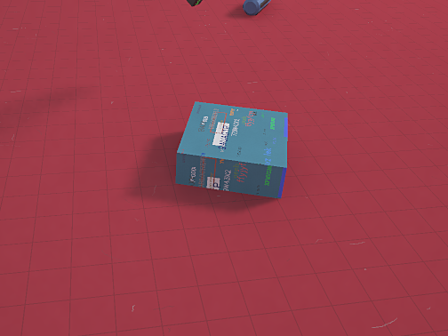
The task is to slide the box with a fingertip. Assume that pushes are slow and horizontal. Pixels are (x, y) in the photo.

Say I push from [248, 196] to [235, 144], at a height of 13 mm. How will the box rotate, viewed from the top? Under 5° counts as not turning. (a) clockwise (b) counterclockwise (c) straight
c
